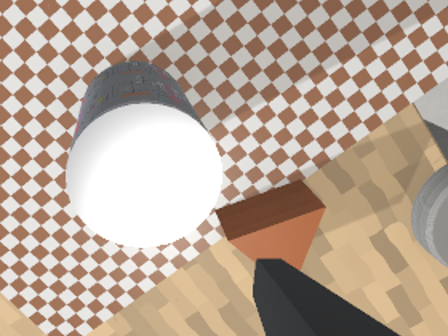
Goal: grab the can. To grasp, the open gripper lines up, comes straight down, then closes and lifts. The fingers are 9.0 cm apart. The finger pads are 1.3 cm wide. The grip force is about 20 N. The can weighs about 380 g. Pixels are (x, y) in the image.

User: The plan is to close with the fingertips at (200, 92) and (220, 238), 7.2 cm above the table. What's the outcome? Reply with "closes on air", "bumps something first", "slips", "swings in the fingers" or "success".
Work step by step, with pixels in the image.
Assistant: Way in: a finger hits the can at (191, 117).
Answer: bumps something first
